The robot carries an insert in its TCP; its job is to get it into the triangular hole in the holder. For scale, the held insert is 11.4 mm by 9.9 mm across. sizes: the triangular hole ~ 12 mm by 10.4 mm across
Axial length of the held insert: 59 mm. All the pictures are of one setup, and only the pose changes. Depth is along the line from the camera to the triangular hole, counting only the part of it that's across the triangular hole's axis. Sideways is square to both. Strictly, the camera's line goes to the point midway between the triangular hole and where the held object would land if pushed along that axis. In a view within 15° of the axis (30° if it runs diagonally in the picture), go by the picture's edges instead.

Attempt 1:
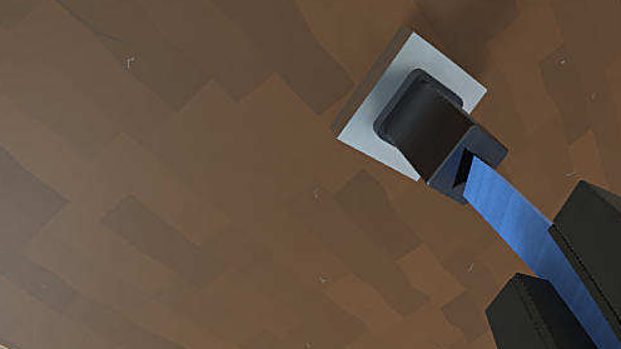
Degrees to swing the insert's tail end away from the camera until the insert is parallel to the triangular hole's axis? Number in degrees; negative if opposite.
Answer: 2
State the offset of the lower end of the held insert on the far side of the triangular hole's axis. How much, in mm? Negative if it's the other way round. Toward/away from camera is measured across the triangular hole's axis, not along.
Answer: 2
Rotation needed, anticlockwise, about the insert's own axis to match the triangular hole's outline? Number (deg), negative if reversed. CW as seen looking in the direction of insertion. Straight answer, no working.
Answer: 1
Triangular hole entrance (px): [470, 168]
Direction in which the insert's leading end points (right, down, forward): [-0.19, -0.50, 0.84]

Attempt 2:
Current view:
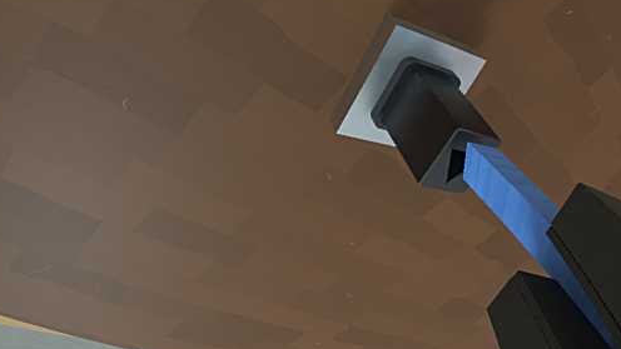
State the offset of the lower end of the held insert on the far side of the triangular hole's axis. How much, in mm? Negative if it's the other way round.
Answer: -4
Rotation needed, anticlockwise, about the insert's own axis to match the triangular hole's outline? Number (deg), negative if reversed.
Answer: 0
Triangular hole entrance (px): [461, 164]
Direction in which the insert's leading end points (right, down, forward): [-0.28, -0.59, 0.76]

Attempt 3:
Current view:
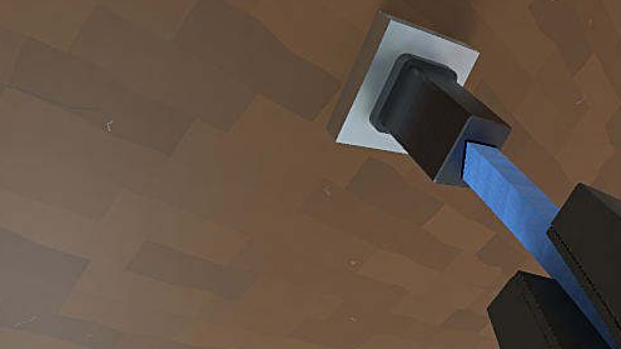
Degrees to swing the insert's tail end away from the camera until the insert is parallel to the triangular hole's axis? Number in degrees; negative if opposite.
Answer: 0
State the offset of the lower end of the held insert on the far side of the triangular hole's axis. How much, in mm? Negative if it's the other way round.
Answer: 0
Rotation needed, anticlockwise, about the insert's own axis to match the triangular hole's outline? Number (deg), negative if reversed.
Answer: 0
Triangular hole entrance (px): [474, 155]
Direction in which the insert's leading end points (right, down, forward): [-0.28, -0.59, 0.76]

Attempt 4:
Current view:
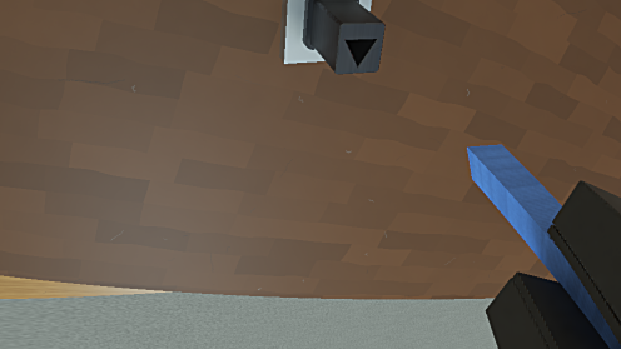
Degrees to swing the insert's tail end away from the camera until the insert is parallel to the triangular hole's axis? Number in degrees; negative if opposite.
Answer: -1
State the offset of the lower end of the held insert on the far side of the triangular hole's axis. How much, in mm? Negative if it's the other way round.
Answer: 0
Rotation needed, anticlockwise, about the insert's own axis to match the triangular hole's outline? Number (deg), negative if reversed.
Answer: 4
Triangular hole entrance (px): [360, 49]
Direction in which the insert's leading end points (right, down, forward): [-0.24, -0.60, 0.77]

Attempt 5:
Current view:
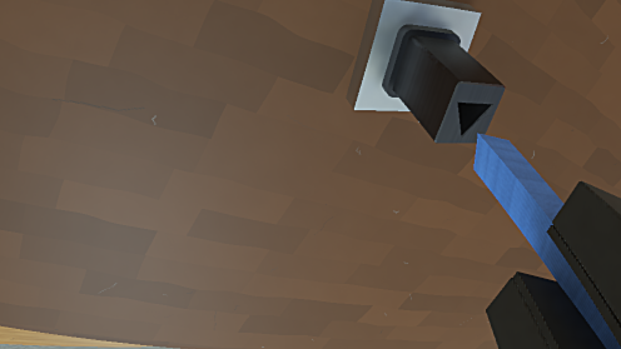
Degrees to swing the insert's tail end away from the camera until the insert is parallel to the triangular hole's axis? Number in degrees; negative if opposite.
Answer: 0
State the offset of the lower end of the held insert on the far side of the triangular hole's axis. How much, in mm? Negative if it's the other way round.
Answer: -4
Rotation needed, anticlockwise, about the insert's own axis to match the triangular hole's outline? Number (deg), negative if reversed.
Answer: 10
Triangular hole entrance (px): [471, 115]
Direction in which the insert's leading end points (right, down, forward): [-0.21, -0.64, 0.74]

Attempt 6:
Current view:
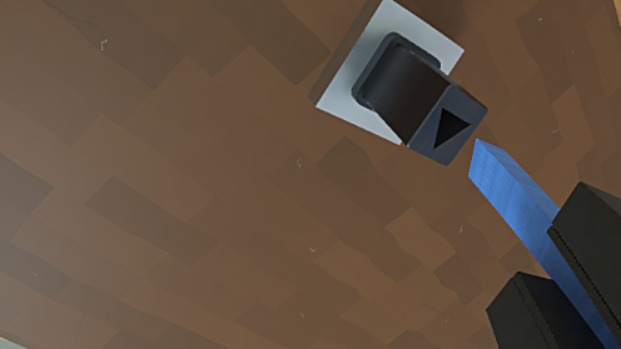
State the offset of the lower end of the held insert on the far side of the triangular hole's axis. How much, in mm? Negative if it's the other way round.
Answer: 5
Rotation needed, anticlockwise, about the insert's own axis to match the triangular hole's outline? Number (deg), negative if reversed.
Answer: -6
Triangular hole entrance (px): [449, 128]
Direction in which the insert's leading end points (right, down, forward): [-0.22, -0.60, 0.77]
